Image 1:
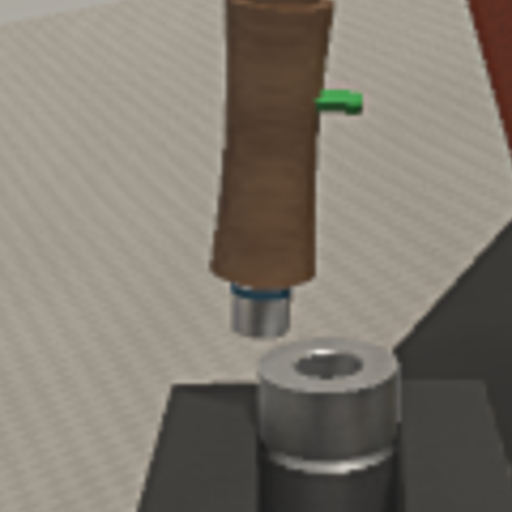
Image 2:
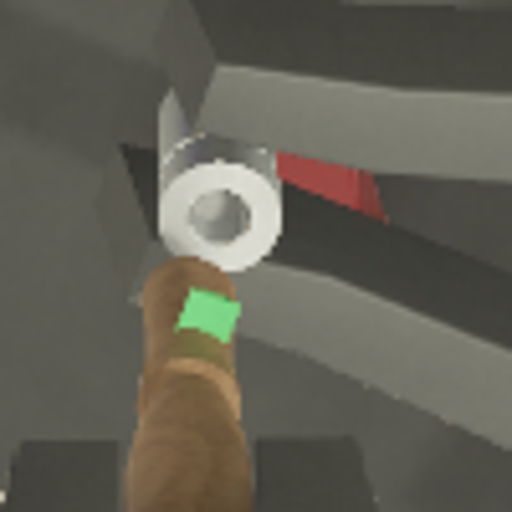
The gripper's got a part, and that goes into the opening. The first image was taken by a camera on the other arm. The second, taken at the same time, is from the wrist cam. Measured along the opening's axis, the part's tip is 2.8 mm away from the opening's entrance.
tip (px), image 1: [259, 329]
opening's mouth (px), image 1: [327, 364]
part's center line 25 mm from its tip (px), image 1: [276, 46]
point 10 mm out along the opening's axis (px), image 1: [326, 255]
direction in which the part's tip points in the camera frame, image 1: [-0.08, 0.95, 0.30]
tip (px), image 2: [188, 278]
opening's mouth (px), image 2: [219, 218]
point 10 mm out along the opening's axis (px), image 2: [222, 265]
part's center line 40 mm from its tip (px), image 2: [189, 464]
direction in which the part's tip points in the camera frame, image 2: [-0.03, -0.38, 0.92]
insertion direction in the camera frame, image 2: [-0.03, -0.46, 0.89]
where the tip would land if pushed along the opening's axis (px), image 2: [188, 265]
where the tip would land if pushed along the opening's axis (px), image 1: [259, 359]

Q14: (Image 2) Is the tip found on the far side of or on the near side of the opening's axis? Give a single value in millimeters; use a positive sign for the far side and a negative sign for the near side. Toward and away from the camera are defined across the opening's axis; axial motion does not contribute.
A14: 5

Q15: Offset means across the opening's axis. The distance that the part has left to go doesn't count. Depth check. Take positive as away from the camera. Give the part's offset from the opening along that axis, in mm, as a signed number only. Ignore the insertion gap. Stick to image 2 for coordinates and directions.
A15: +5

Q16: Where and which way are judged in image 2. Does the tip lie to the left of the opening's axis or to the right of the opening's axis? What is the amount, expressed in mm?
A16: left, 3 mm

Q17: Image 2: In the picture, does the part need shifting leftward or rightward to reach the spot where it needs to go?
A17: It needs shifting rightward.

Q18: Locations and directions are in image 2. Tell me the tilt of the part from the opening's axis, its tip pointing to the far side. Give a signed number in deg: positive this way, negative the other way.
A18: 5

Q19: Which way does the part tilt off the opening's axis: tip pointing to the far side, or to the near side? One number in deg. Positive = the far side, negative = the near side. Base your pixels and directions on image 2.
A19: 5

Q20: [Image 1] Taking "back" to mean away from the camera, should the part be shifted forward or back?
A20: forward

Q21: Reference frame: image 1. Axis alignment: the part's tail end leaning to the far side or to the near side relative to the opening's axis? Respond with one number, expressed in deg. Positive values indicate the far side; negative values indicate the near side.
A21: 2

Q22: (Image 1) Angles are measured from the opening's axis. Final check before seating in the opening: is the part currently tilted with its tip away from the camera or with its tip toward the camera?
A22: It is tilted with its tip 2° toward the camera.
